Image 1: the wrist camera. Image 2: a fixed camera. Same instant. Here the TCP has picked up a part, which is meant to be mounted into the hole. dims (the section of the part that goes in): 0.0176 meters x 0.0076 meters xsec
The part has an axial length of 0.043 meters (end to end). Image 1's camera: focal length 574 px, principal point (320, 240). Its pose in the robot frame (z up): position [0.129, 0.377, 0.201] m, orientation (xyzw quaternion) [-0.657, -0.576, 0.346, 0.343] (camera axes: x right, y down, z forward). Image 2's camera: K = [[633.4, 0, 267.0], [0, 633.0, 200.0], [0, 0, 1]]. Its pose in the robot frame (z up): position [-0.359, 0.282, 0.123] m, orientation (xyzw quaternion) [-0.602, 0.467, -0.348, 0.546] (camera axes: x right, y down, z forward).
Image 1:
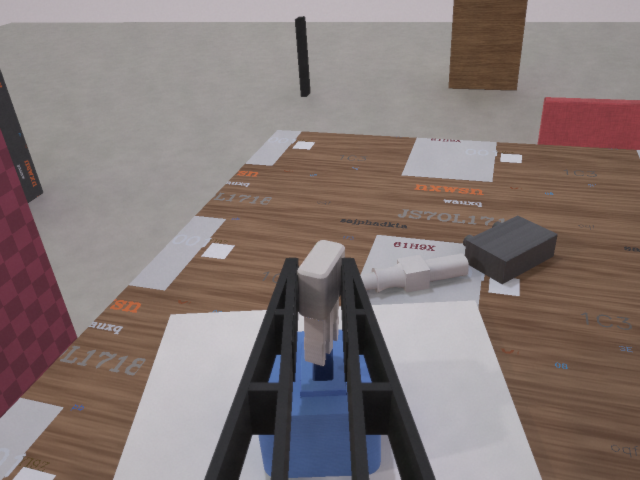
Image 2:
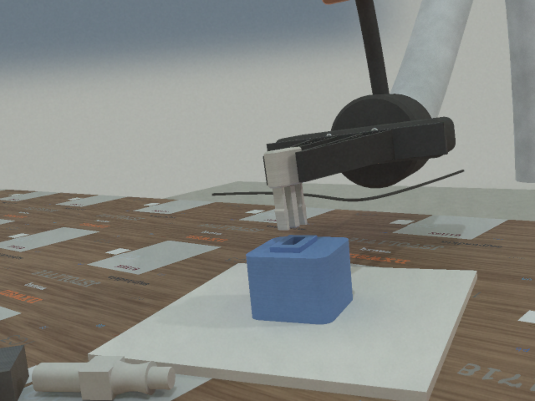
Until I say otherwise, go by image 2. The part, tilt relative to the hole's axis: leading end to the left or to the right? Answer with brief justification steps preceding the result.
Leading end at (292, 227)
30 mm back along its center line: (285, 173)
If it were straight, that would be at (288, 173)
The difference has a component of 2.5 px to the left
At about 1.84 px/mm, that's 2.5 / 1.84 = 1.4 mm
Its rear end leans asin(1.4 / 30) = 3° that way, so its leading end points to the right
So: Right

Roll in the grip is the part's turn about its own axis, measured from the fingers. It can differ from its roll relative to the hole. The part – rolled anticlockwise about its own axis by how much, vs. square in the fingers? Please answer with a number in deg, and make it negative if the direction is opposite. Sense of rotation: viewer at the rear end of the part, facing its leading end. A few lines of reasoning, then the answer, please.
Across its leading end, its midline runs from (282, 230) to (302, 224)
Square in the fingers, that would run from (287, 230) to (298, 224)
So it's rolled about 21° clockwise
So: -21

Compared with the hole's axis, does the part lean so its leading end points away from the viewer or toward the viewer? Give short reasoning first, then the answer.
If it were straight, the part would be seen about 78° from end-on
It's seen about 81° from end-on
Its rear end leans 81 - 78 = 3° away from the viewer, so its leading end points toward the viewer
So: Toward

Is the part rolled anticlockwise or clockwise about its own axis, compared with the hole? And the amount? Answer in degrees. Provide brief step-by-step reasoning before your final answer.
Across its leading end, its midline runs from (282, 230) to (302, 224)
Matched to the hole, that would run from (287, 230) to (298, 224)
So it's rolled about 21° clockwise
So: Clockwise, 21°
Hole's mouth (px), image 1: (322, 363)
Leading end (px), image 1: (321, 349)
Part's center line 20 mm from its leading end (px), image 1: (321, 308)
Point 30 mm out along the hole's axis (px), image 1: (318, 302)
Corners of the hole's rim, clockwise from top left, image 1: (312, 348), (332, 347), (333, 380), (312, 381)
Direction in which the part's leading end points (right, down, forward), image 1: [0.00, 0.84, 0.55]
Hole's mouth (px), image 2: (293, 240)
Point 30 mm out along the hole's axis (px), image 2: (289, 186)
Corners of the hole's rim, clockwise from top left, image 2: (280, 244), (293, 236), (306, 236), (294, 244)
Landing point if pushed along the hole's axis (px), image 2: (293, 240)
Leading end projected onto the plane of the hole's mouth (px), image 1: (322, 364)

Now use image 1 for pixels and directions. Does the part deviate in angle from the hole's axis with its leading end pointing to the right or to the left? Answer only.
Left

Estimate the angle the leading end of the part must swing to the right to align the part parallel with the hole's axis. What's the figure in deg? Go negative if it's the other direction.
3
